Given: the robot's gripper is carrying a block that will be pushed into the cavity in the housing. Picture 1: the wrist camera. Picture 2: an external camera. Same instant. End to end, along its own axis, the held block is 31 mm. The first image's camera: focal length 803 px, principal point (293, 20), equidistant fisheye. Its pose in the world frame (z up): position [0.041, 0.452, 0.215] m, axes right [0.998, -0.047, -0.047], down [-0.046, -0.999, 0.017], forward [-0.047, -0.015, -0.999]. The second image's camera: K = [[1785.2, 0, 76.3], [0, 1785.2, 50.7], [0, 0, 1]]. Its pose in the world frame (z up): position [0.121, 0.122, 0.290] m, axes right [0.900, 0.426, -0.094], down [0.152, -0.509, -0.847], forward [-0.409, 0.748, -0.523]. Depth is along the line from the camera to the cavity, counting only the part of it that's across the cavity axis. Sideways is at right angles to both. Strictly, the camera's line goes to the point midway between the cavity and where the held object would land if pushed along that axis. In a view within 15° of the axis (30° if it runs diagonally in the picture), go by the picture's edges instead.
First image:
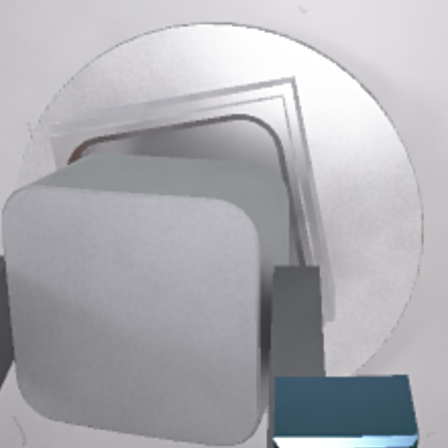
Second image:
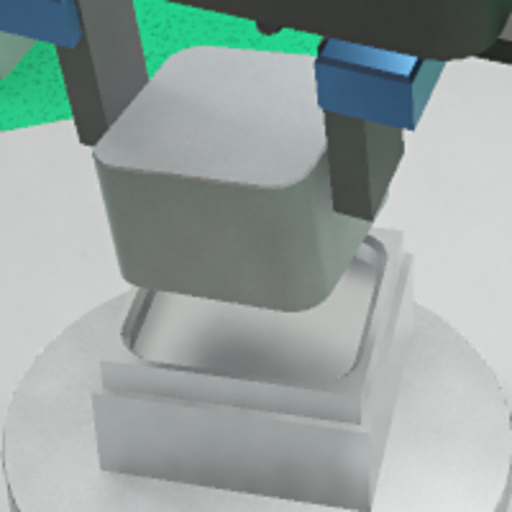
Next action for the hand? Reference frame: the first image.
Tilt the block's rear end 4.9° right and 4.1° closer to the camera, pivoting on its leading end. Twist it 10.8° counterclockwise, as seen from its rear end. Shift the block 2.0 mm left and 0.7 mm closer to the camera. Then push it straight in.
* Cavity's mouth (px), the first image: (186, 234)
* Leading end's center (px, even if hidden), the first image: (177, 266)
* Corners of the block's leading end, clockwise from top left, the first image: (71, 153), (286, 164), (286, 374), (83, 351)
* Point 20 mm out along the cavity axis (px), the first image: (168, 261)
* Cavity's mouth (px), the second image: (256, 292)
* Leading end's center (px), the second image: (255, 232)
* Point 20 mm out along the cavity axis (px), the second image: (252, 219)
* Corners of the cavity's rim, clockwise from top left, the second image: (177, 214), (385, 237), (347, 382), (119, 351)
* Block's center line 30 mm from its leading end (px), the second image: (233, 113)
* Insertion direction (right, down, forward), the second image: [0.09, 0.85, 0.52]
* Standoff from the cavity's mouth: 18.0 mm
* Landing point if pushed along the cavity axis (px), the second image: (259, 298)
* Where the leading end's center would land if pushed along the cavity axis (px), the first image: (191, 242)
